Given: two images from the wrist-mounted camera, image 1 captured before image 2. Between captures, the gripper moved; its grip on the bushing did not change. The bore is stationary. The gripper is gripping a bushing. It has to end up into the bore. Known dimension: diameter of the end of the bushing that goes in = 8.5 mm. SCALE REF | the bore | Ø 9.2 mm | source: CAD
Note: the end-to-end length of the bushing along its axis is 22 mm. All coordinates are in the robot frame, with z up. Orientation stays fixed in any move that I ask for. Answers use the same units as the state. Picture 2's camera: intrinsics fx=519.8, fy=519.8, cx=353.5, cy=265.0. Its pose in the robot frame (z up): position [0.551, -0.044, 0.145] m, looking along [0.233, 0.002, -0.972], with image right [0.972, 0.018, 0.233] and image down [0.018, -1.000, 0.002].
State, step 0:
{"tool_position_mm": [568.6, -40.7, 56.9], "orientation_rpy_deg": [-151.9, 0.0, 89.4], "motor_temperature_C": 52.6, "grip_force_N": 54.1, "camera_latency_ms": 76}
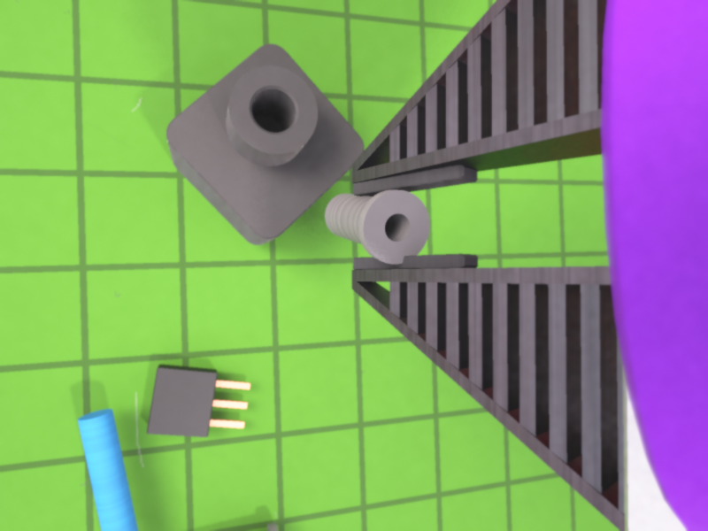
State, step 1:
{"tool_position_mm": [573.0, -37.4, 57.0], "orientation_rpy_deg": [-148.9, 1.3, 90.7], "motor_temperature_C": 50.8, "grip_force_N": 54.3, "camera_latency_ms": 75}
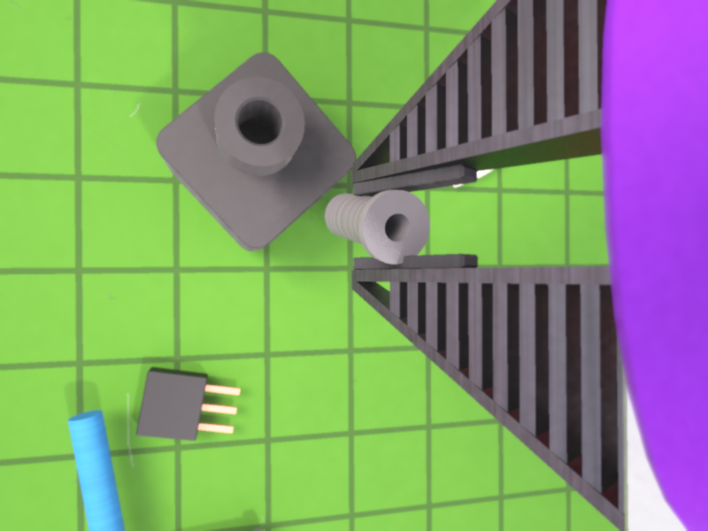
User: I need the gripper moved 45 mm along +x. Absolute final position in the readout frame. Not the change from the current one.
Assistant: [618.0, -37.4, 57.0]

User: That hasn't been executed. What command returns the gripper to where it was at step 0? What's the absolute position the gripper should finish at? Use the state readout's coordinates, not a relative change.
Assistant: [568.6, -40.7, 56.9]
